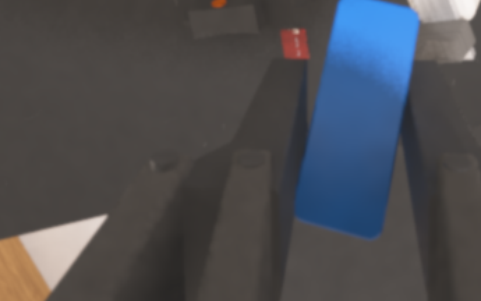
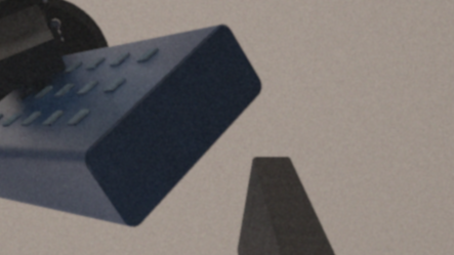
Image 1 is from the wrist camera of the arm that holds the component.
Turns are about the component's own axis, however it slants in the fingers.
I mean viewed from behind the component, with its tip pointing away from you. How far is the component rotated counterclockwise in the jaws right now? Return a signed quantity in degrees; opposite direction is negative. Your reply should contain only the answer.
-12.4
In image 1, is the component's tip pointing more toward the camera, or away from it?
away
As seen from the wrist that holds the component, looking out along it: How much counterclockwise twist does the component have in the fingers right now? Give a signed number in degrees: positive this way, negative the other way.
-12.4
